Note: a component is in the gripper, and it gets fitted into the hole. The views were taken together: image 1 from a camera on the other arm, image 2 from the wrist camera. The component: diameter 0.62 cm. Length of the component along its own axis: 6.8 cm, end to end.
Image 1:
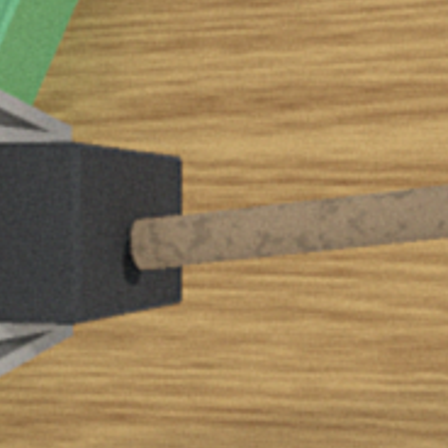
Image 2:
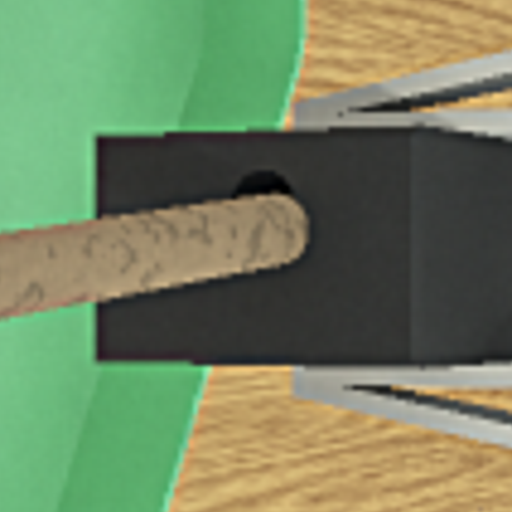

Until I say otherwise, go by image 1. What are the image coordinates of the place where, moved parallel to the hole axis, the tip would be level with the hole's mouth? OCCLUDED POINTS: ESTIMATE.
[123, 244]
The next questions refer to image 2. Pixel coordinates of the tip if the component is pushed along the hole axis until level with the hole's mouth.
[289, 229]
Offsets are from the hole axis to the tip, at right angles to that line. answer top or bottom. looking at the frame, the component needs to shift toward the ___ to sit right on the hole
top
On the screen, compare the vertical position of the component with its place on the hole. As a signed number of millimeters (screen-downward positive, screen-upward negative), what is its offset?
+2.0 mm
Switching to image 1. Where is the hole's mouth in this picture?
[132, 261]
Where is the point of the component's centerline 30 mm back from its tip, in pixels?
[377, 219]
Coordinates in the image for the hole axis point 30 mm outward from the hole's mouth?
[362, 263]
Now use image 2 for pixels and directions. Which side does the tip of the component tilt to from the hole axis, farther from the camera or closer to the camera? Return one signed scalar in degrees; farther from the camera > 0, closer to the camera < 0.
-1
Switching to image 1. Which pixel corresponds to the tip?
[141, 244]
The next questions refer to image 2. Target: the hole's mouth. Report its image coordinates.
[262, 205]
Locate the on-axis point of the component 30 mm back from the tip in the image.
[82, 262]
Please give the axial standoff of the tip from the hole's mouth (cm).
0.23 cm
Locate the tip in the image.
[277, 228]
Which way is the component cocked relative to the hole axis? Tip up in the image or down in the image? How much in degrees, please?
up, 6 degrees
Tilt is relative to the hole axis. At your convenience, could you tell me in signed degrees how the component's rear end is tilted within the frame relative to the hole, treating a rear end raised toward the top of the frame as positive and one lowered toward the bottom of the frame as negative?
-6°
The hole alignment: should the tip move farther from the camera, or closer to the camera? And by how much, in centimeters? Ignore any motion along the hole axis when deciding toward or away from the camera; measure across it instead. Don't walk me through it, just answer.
farther, 0.28 cm
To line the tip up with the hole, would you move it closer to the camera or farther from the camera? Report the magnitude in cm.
farther, 0.28 cm
